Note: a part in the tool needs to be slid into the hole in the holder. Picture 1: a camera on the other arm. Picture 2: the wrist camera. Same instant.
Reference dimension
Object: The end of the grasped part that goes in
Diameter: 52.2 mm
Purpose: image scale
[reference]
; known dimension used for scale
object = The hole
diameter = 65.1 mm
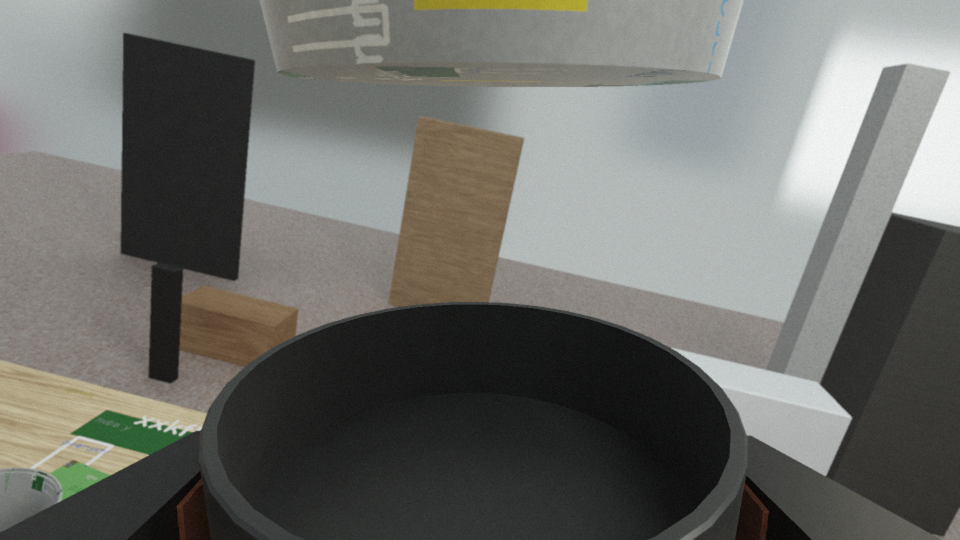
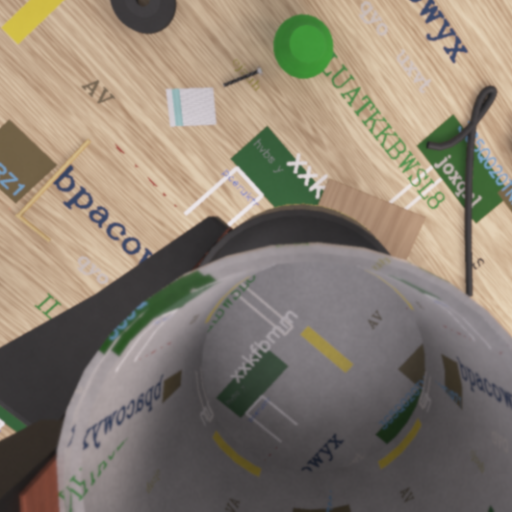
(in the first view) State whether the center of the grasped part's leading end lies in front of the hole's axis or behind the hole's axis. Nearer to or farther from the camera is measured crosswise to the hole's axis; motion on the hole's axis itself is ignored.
Behind

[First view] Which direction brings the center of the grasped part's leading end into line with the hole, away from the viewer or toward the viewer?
Toward
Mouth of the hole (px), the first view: (475, 384)
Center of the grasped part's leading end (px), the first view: (497, 79)
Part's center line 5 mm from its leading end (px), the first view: (497, 36)
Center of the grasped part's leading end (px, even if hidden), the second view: (313, 366)
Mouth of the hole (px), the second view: (298, 323)
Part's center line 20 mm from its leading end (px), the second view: (312, 405)
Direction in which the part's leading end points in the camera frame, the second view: [-0.01, -0.16, 0.99]
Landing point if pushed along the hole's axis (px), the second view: (314, 317)
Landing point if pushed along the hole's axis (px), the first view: (491, 369)
